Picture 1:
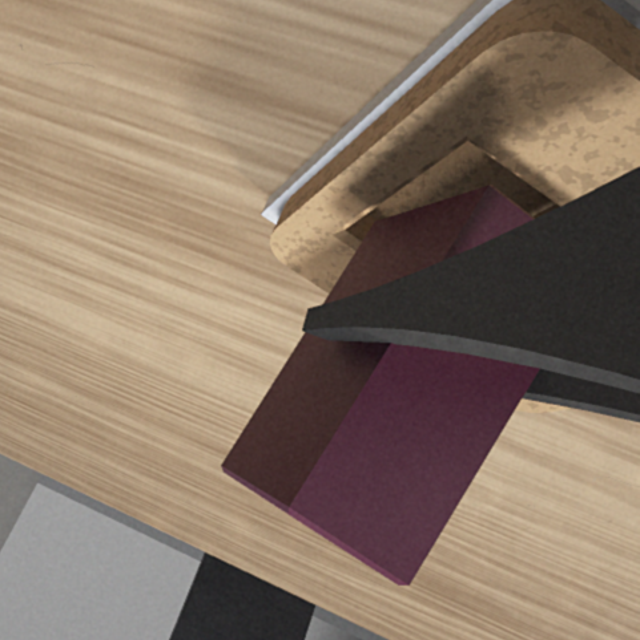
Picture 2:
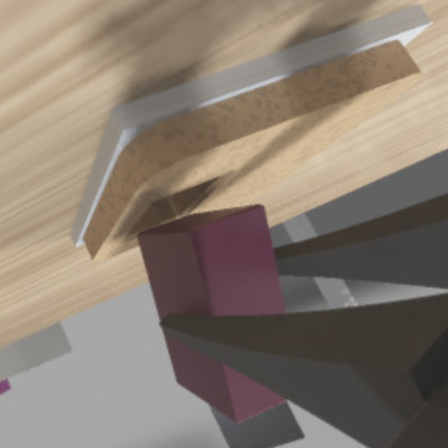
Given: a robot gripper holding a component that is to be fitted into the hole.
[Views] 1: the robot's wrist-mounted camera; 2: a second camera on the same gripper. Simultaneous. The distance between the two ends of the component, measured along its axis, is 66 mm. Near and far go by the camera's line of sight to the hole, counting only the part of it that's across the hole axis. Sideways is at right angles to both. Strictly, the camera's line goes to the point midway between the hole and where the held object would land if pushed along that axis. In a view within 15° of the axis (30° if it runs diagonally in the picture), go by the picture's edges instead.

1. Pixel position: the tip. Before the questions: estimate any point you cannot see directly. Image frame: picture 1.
(475, 238)
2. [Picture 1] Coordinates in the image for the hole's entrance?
(447, 231)
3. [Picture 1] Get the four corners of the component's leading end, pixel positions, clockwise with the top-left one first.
(383, 219), (492, 185), (592, 263), (463, 279)
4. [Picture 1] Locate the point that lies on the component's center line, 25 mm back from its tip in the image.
(411, 343)
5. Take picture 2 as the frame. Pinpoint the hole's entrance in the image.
(170, 212)
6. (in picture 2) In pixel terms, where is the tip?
(191, 219)
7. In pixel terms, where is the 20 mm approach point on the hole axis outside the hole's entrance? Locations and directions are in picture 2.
(194, 259)
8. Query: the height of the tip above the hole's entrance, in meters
0.0077
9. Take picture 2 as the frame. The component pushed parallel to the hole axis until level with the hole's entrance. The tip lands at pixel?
(182, 200)
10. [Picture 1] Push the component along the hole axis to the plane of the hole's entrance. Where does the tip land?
(483, 211)
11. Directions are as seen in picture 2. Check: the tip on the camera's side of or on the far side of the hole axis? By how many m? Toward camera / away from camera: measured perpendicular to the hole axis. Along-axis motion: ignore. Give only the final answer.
0.0079 m to the camera's side
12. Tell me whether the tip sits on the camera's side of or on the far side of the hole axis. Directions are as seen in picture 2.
Camera's side
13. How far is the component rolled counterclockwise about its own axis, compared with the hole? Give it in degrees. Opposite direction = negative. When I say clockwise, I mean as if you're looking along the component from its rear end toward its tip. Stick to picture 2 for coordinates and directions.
-1
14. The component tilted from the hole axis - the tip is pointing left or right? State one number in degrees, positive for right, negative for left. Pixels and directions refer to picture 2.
12
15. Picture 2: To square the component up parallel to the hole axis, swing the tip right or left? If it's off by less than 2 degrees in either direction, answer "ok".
Left
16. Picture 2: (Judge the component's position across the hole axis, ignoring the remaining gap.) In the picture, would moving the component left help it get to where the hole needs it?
Yes
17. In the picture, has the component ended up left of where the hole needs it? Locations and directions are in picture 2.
No
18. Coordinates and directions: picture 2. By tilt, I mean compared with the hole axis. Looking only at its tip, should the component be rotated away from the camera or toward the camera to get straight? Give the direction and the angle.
Away from the camera, 17°
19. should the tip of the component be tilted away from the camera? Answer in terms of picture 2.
yes
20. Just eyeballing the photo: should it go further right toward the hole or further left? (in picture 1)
It should go further left.
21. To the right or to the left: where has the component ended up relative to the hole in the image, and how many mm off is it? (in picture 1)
To the right, 5.6 mm
